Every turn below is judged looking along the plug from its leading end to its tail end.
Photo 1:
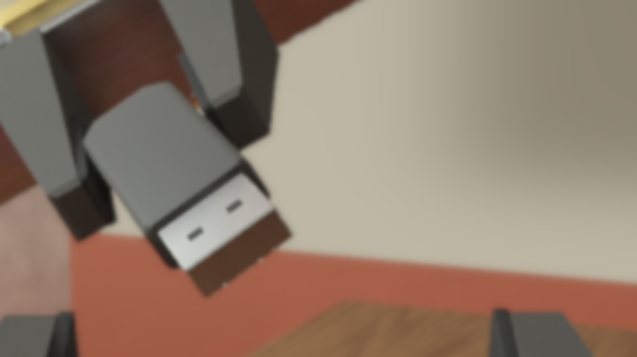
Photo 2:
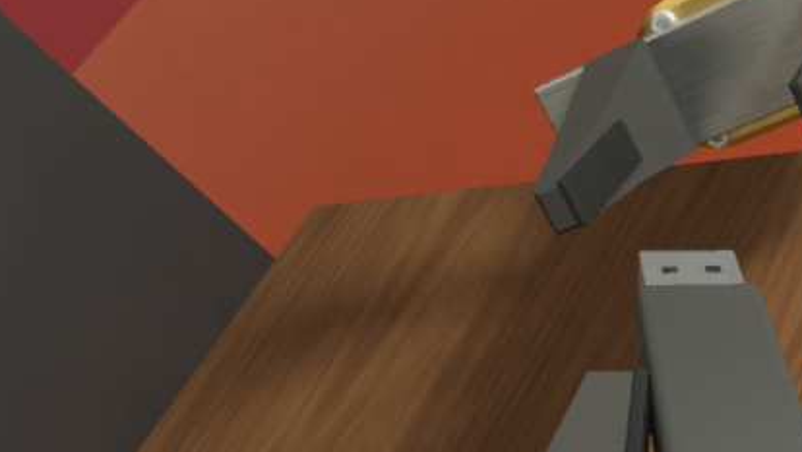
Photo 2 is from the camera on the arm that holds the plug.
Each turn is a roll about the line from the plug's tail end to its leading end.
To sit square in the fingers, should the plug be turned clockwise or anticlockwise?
Clockwise
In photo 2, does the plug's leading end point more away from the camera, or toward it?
Away
